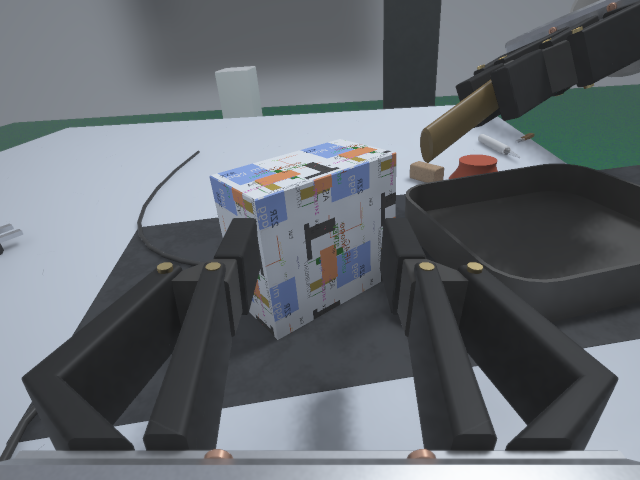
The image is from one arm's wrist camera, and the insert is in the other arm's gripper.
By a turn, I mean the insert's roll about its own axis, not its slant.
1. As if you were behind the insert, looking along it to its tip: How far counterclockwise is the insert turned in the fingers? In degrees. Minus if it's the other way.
28

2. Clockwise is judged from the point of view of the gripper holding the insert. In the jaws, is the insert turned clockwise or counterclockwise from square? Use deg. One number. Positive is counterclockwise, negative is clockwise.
28
